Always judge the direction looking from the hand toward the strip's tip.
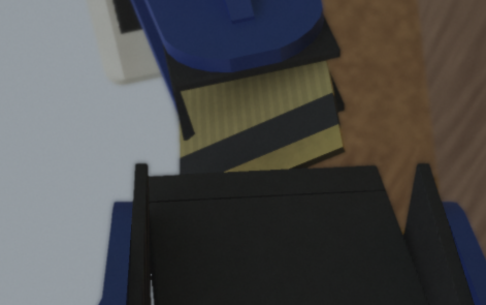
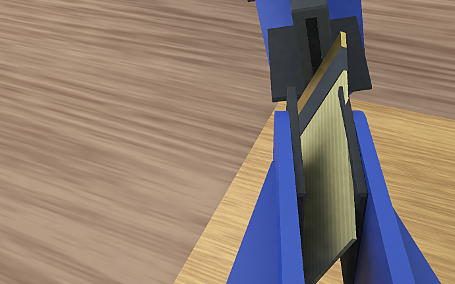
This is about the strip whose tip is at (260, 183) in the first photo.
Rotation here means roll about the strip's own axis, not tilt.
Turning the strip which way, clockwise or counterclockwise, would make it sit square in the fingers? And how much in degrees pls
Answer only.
Counterclockwise, 20°
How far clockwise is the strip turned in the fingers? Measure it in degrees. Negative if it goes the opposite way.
20
